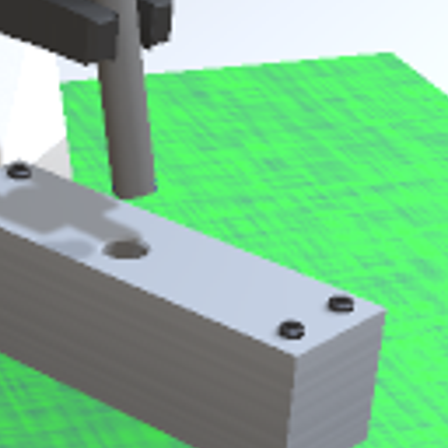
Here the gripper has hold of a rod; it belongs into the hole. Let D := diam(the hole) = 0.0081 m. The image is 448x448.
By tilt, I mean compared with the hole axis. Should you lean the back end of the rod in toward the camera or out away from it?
toward
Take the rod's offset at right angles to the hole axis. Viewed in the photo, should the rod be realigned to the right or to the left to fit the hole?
Left
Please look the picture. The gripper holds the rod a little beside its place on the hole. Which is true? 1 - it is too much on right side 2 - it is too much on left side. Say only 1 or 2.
1
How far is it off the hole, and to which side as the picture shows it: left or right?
1.4 mm to the right
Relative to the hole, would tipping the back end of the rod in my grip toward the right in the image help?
Yes
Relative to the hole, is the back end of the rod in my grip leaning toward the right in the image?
No
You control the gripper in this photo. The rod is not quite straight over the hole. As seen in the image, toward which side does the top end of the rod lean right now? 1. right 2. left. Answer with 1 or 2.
2
